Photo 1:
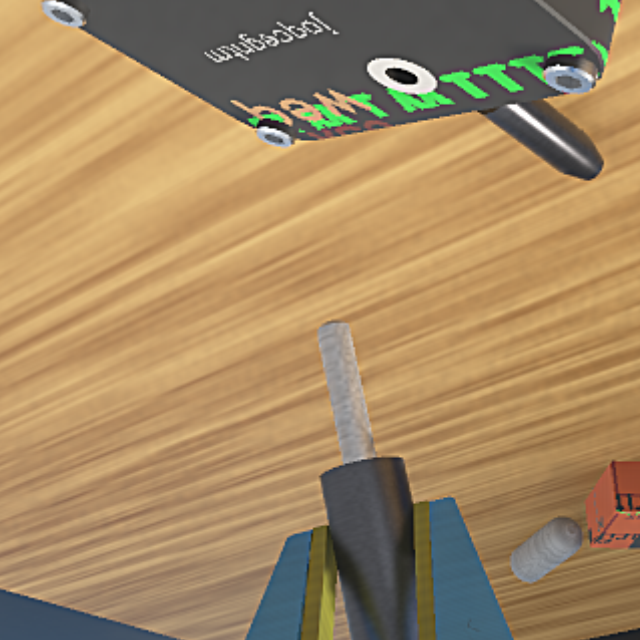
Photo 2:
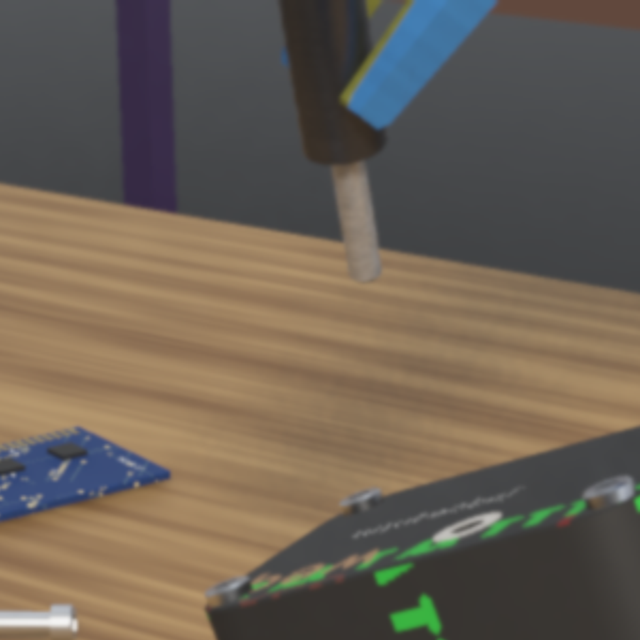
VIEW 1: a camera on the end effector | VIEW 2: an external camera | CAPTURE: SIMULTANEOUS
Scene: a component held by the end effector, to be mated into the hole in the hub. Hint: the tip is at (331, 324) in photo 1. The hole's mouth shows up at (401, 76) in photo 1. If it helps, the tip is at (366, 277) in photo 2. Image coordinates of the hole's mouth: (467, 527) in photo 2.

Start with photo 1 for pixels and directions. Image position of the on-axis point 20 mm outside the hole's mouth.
(360, 220)
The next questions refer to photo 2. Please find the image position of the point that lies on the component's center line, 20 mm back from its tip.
(342, 129)
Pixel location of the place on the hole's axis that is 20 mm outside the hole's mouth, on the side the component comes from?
(411, 376)
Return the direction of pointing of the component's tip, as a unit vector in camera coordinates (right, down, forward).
[0.15, 0.78, 0.60]
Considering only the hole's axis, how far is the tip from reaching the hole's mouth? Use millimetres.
33.3 mm
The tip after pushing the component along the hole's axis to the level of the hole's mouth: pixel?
(460, 530)
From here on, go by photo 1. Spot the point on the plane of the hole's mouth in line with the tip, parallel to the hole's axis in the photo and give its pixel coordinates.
(402, 79)
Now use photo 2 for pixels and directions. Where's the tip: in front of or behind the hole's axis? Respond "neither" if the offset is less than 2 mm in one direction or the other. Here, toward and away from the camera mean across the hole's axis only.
neither
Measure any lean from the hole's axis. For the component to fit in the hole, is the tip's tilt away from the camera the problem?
Yes
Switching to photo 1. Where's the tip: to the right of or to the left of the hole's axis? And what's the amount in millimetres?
0.2 mm right
